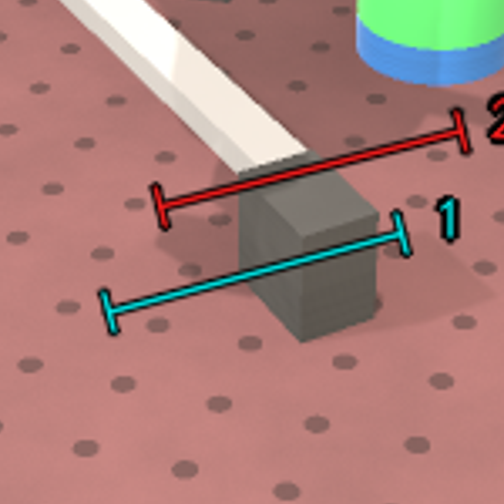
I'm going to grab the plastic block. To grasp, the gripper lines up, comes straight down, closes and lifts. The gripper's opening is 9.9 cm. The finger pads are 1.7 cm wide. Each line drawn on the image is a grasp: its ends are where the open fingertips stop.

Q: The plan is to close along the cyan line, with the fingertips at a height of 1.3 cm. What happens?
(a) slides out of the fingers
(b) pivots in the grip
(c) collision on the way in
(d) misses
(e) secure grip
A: e
